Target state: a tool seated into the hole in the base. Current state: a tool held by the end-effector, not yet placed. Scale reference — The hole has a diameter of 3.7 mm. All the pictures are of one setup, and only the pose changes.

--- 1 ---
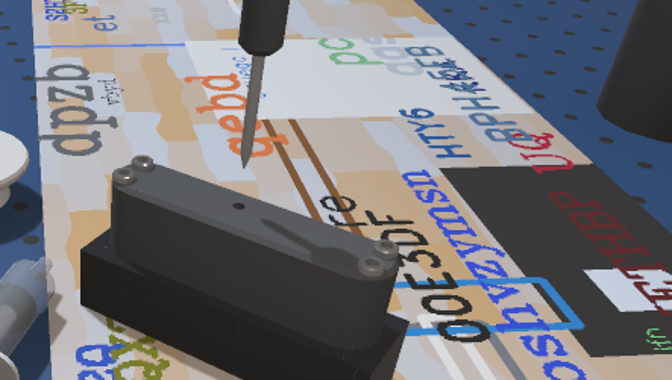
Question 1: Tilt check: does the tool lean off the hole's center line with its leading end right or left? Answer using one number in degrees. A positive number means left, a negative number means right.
0

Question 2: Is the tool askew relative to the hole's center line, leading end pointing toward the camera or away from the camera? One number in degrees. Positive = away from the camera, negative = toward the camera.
0

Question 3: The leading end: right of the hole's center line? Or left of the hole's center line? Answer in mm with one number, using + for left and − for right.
0.0

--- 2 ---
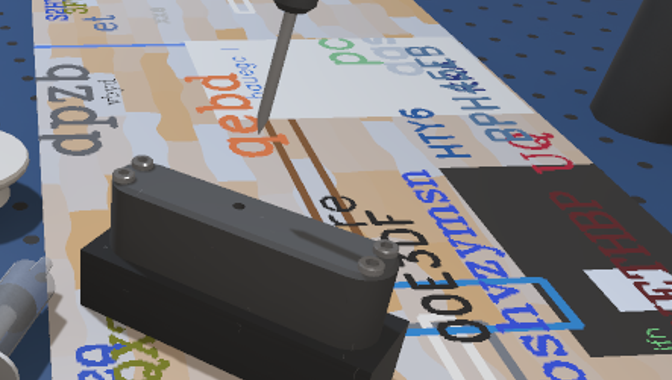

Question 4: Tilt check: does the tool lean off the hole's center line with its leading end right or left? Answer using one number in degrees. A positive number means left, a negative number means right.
7

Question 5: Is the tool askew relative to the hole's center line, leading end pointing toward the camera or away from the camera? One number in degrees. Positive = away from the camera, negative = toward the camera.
-3

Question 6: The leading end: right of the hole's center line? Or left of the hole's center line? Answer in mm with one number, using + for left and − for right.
-2.6

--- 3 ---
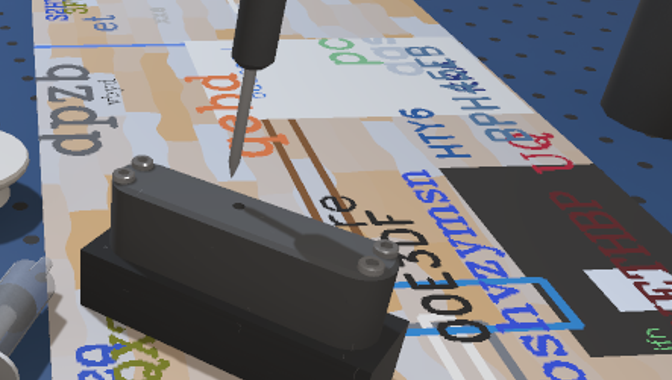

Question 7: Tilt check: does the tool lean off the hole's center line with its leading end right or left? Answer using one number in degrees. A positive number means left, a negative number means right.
3

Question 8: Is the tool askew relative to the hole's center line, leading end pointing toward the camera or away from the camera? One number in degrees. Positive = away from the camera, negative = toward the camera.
0

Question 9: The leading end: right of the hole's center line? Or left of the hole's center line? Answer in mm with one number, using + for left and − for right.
3.1

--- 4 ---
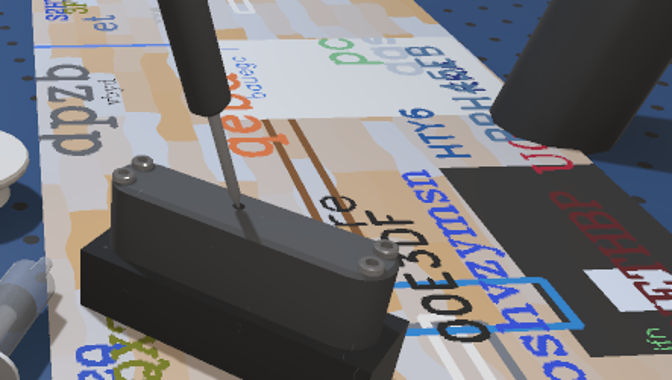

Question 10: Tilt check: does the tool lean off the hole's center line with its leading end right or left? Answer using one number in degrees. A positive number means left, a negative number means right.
-18

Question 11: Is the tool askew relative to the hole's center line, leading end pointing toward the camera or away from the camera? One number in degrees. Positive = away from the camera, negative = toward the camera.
10

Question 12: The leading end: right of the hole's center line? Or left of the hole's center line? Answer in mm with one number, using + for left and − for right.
0.1
